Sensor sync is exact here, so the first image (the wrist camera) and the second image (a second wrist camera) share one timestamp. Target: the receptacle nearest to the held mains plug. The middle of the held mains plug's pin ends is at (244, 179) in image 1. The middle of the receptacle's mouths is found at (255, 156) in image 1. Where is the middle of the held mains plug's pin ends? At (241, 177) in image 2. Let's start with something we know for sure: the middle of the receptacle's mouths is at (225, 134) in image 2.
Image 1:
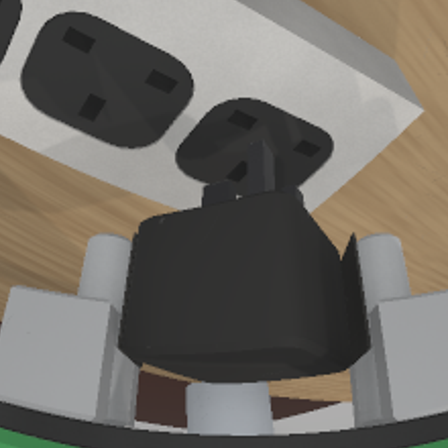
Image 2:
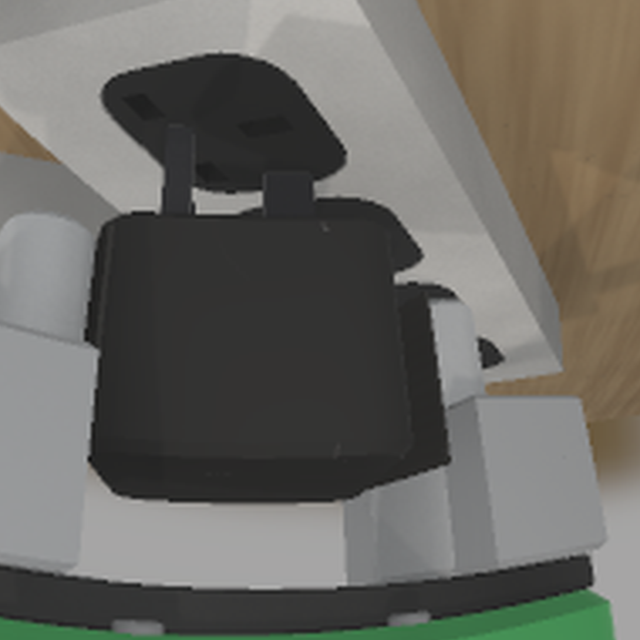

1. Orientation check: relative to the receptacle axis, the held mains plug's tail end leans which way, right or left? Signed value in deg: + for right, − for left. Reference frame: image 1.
-5.2

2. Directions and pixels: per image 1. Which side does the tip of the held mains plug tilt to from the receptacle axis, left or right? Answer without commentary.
right

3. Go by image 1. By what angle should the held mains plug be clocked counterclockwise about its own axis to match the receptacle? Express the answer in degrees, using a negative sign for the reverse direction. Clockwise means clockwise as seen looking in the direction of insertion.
29.6

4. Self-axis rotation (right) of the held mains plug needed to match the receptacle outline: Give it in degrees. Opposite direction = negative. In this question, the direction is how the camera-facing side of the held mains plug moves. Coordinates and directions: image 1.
-29.6

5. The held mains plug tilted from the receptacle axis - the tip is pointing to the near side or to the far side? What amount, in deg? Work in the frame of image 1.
5.8° to the near side

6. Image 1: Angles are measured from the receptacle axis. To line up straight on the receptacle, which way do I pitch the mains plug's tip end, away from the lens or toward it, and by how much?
Away from the lens, 5.8°

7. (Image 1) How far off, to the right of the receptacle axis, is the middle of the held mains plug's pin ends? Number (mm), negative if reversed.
-3.8

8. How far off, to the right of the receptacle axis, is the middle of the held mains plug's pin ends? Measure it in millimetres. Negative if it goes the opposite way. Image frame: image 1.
-3.8

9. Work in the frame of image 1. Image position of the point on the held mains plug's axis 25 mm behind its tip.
(244, 264)

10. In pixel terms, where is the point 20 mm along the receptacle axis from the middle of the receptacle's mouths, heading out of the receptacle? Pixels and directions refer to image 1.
(263, 214)

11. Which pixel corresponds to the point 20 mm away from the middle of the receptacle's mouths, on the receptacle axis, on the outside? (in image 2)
(207, 239)

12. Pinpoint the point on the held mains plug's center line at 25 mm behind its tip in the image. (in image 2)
(240, 315)

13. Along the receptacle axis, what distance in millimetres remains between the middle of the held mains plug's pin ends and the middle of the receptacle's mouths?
7.5 mm

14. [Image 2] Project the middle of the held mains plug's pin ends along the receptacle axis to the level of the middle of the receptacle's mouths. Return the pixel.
(247, 139)

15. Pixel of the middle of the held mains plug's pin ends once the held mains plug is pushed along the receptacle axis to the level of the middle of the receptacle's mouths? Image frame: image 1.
(242, 159)

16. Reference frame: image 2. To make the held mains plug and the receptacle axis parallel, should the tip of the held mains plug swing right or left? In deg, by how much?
6.7° right
